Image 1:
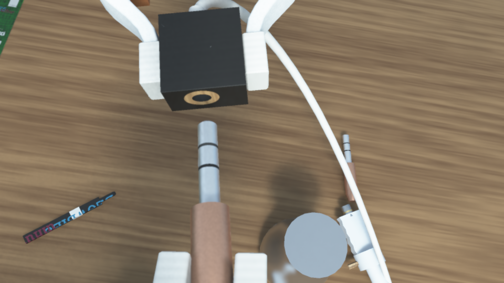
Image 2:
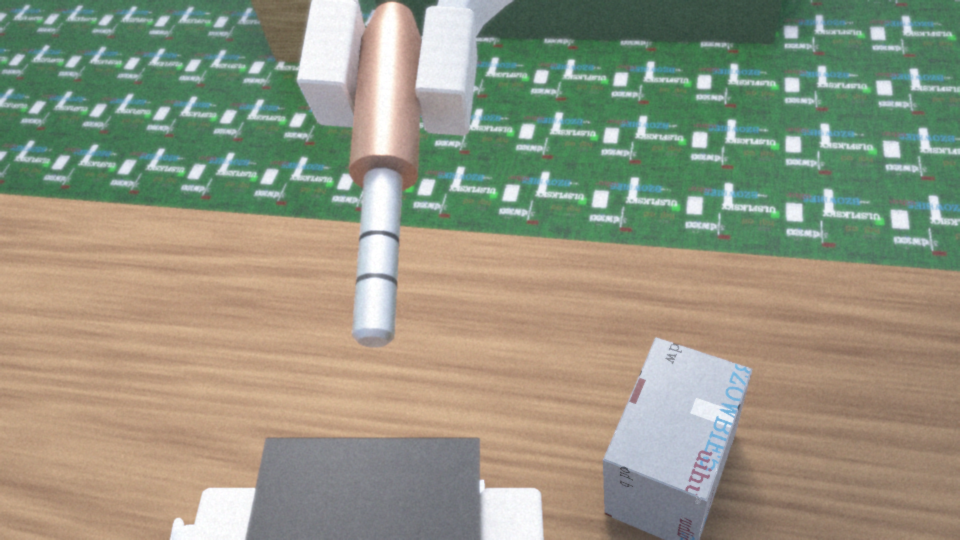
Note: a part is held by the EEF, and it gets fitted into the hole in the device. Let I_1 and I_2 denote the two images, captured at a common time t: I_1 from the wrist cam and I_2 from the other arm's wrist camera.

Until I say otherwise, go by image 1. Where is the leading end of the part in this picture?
(207, 124)

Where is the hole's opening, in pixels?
(201, 97)

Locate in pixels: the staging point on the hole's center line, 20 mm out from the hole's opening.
(204, 150)

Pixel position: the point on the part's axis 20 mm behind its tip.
(209, 178)

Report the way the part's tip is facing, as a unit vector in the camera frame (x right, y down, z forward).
[-0.08, -0.85, 0.51]

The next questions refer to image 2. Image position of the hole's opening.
(390, 465)

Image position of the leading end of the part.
(372, 342)

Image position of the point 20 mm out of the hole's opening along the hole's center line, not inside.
(399, 355)

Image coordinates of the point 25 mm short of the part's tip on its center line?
(382, 200)

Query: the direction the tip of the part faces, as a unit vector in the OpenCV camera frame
[0.00, 0.89, -0.46]

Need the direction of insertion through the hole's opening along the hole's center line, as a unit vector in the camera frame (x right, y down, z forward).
[0.00, 0.74, -0.67]

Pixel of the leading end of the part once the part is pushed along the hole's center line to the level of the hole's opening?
(363, 424)

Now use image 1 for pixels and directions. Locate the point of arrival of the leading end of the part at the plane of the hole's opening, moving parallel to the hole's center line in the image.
(204, 84)

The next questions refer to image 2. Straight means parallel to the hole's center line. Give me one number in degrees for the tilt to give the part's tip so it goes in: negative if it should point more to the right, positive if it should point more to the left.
+2°

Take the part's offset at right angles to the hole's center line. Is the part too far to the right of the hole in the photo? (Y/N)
N

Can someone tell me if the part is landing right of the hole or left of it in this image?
It's landing left of it.

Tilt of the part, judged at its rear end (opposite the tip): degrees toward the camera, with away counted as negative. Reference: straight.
15°

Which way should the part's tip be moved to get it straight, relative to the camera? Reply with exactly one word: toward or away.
toward

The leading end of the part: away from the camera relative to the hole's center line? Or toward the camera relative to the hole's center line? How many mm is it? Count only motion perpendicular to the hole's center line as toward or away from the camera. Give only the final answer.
10.9 mm toward

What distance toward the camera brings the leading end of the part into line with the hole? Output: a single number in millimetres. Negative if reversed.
-10.9

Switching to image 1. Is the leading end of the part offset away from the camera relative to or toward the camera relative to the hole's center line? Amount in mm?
11.6 mm toward

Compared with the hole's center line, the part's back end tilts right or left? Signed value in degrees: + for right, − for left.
-1
